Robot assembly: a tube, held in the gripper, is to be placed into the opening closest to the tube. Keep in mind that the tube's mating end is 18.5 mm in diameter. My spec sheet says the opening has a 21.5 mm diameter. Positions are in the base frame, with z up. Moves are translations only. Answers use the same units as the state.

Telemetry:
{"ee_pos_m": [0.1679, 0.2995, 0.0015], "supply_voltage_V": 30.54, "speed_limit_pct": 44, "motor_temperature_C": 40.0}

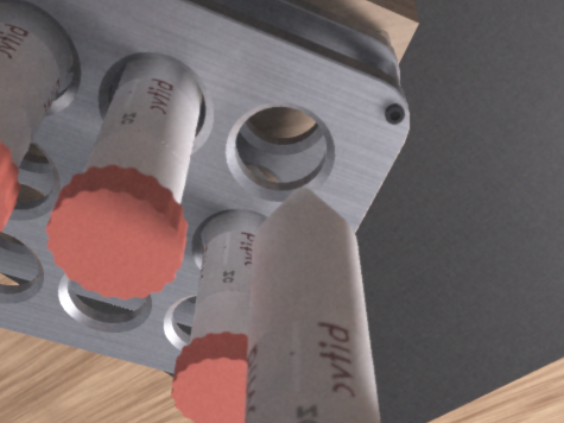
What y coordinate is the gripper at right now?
0.2995 m
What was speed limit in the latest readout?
44%
